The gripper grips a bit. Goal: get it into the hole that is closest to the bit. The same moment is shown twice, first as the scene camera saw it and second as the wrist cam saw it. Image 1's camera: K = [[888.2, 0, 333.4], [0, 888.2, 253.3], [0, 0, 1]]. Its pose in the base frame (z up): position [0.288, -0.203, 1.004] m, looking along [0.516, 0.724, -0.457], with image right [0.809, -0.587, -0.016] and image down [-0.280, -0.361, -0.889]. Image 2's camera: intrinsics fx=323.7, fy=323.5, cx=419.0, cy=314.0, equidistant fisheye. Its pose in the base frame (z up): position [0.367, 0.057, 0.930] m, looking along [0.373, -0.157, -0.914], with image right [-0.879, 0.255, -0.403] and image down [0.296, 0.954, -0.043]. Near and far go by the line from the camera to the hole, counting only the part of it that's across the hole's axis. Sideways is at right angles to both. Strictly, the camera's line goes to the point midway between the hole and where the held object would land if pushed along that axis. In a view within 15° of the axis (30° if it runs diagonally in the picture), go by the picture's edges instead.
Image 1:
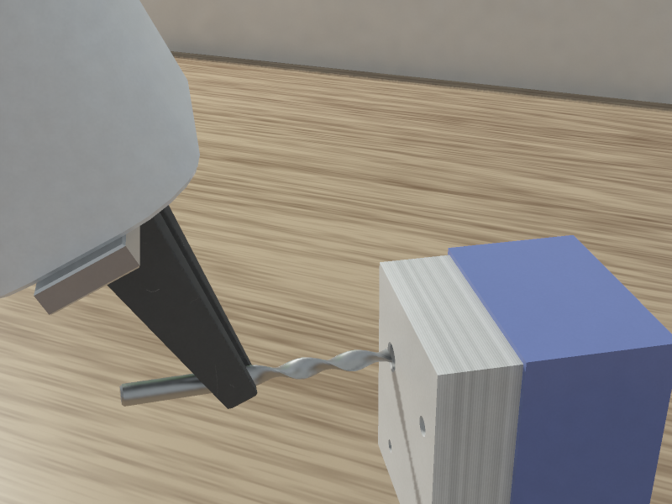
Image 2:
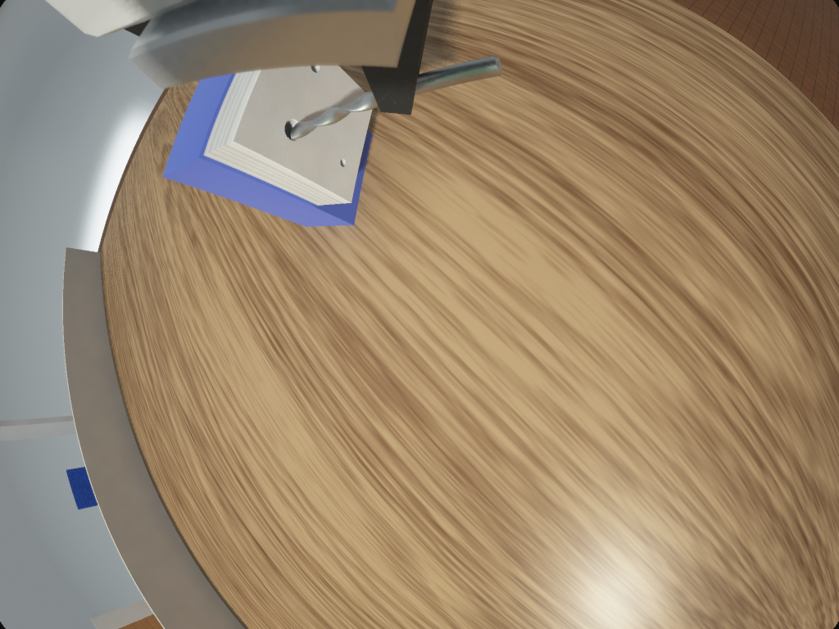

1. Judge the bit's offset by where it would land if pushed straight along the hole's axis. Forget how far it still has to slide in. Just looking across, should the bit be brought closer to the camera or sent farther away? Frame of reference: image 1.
closer
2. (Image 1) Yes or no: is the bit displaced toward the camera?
No
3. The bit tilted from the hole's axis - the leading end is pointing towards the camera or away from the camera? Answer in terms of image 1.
away
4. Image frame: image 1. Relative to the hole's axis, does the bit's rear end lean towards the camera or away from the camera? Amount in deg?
towards, 7.3°
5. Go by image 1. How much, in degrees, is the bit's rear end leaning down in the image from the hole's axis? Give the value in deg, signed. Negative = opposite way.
+1.4
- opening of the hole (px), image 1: (391, 357)
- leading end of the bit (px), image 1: (388, 355)
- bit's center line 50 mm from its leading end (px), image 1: (219, 380)
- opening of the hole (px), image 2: (293, 129)
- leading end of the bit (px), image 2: (293, 133)
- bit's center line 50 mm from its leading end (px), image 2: (411, 86)
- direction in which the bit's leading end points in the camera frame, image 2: [-0.89, -0.01, 0.45]
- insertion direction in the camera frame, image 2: [-0.90, -0.14, 0.40]
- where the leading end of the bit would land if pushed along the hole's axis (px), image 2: (292, 133)
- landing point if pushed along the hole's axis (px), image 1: (390, 355)
